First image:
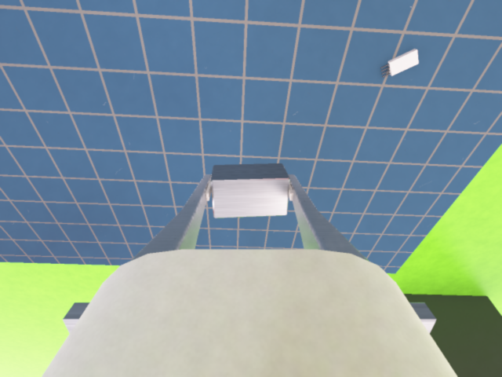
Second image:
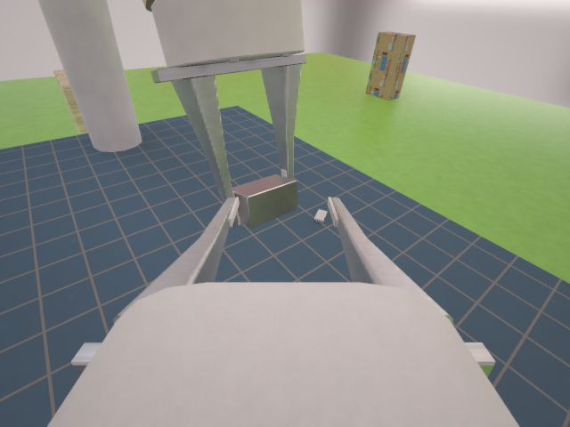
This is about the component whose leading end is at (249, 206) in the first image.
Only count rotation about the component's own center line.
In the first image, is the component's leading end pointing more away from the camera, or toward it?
Away
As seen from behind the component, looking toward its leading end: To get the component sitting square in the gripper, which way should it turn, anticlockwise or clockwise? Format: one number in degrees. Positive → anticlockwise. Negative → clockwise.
-4
